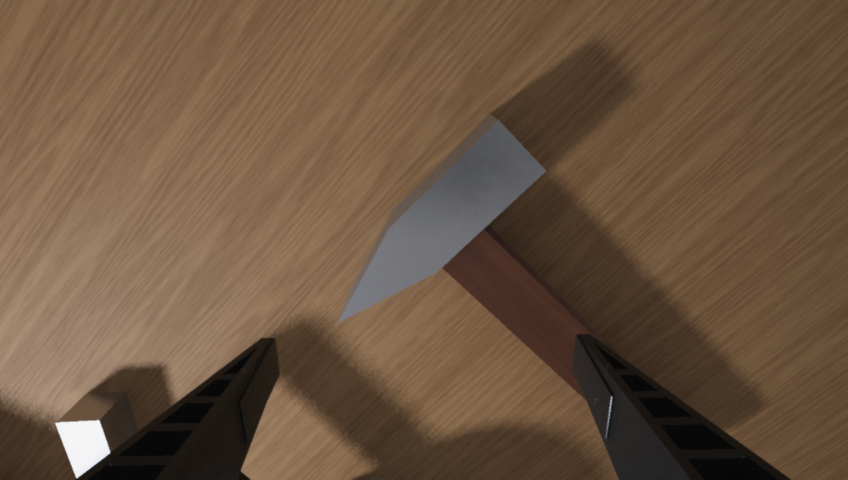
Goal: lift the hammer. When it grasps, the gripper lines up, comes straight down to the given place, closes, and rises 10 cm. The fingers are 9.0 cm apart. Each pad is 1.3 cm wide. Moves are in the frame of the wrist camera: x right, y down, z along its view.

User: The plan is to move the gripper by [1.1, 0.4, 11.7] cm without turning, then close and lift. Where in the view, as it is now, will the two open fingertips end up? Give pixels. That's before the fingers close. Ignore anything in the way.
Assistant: [362, 311] and [527, 309]

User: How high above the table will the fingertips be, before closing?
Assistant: 1.2 cm

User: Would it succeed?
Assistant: No.

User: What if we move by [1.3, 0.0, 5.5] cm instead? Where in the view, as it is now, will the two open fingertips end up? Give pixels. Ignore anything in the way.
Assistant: [349, 324] and [565, 322]

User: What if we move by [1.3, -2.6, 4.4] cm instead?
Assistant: [345, 263] and [573, 260]

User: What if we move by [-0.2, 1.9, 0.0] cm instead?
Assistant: [272, 417] and [567, 414]

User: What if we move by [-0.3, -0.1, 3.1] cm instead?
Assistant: [295, 333] and [539, 330]
